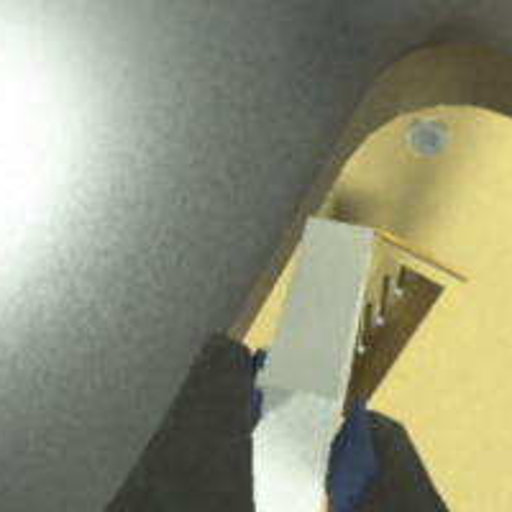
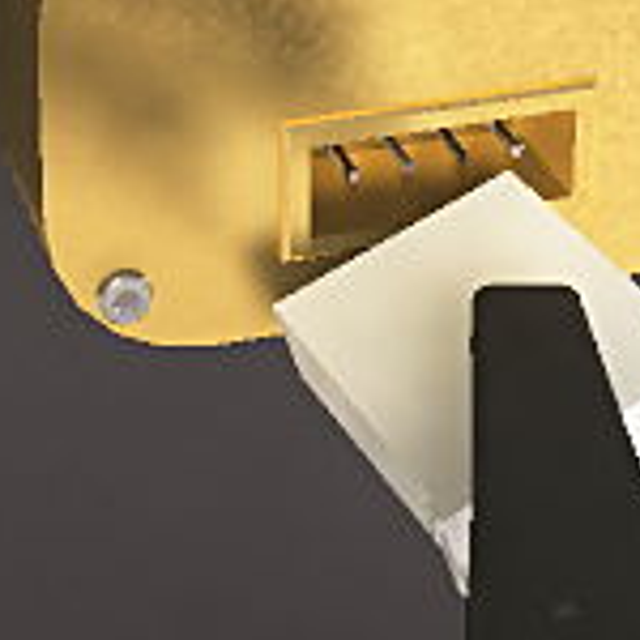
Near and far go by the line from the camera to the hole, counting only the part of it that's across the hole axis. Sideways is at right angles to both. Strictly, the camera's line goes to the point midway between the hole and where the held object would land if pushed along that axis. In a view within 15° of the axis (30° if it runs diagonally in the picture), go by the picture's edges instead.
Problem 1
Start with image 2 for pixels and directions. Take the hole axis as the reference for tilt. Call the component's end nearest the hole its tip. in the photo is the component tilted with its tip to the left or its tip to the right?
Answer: left
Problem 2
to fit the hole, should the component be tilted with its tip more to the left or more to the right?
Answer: right
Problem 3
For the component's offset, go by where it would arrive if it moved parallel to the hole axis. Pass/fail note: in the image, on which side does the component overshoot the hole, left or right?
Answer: Left
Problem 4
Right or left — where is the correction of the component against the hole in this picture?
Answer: Right
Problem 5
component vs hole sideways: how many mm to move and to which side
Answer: 6.4 mm, right
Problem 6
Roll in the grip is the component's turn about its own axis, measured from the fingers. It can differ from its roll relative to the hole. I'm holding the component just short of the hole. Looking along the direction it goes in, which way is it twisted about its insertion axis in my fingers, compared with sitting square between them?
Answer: Counterclockwise
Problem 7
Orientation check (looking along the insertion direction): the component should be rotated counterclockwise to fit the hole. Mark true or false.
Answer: False
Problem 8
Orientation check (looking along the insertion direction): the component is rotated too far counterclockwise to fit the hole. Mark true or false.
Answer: True
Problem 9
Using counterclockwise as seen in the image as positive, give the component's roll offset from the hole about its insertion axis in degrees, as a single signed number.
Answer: 20
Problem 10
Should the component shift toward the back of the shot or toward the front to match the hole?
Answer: Toward the front
